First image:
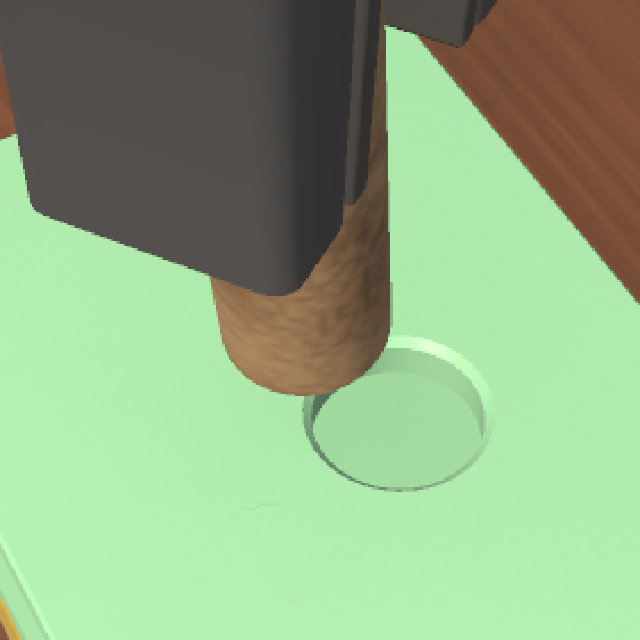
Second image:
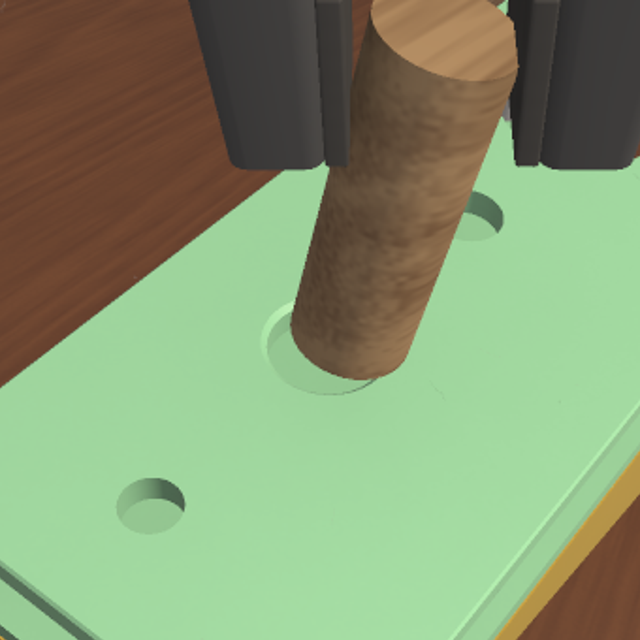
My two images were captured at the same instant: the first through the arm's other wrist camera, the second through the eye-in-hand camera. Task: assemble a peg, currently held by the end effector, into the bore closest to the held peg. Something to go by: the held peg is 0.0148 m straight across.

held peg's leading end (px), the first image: (305, 320)
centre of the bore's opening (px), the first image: (398, 411)
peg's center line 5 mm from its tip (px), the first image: (302, 288)
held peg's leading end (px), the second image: (350, 332)
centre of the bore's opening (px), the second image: (327, 343)
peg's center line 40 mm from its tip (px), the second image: (441, 51)
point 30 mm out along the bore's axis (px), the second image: (340, 166)
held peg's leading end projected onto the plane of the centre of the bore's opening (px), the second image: (344, 392)
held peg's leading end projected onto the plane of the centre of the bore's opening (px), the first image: (306, 401)

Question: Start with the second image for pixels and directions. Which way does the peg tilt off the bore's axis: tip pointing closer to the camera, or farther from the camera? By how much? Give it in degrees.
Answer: closer, 1°

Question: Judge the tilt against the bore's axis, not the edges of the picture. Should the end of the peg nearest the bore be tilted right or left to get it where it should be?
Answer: right

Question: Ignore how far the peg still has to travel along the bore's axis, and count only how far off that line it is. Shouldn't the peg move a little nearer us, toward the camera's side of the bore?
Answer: No

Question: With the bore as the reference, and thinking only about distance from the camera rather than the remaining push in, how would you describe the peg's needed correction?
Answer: Further from the camera
